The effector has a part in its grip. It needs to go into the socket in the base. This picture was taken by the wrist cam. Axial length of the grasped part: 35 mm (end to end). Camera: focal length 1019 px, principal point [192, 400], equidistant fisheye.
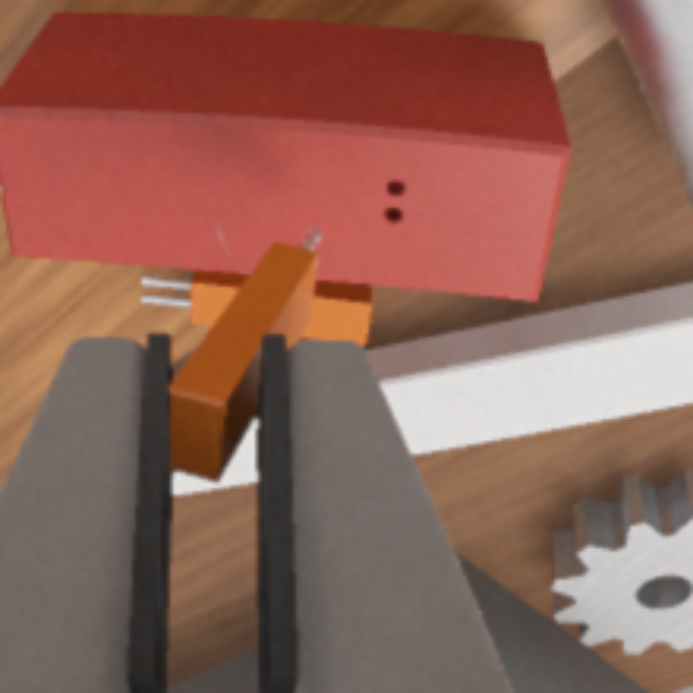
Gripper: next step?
Swing the part's tail end 11° to the right and 10° away from the viewer, pivoting on its tip. Turn it 3° anticlockwise, as seen from its tail end. Shift the part 8.1 mm to the right and 1.3 mm toward the viewer. Then guide it straight in.

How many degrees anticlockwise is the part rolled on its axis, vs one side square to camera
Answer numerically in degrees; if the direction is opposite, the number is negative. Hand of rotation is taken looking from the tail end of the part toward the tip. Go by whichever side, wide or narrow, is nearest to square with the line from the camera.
22

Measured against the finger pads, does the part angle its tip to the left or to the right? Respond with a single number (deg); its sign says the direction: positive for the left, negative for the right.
-20
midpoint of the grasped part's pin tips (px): [314, 247]
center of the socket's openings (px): [394, 202]
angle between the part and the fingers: 27°
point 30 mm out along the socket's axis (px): [386, 393]
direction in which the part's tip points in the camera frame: [0.36, -0.54, 0.76]

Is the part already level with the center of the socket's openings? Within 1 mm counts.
no
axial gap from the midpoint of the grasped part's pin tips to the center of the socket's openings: 8.0 mm
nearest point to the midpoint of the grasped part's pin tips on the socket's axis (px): [392, 245]
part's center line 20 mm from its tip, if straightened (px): [295, 379]
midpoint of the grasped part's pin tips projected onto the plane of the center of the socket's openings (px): [320, 205]
